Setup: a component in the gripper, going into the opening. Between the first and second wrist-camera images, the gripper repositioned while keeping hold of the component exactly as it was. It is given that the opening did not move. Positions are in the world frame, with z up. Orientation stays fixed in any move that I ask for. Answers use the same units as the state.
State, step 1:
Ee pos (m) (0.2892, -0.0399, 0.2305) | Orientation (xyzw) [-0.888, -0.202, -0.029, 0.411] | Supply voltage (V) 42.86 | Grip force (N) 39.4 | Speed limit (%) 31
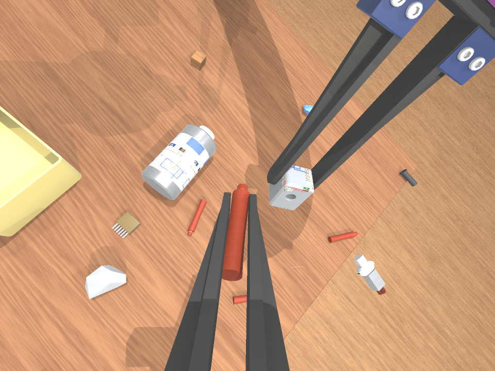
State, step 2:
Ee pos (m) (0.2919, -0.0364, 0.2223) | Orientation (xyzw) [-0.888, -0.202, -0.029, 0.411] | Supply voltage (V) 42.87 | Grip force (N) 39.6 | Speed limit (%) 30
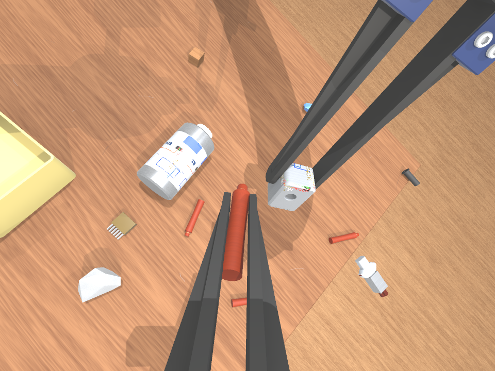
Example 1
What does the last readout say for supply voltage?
42.87 V
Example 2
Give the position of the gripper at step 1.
(0.2892, -0.0399, 0.2305)
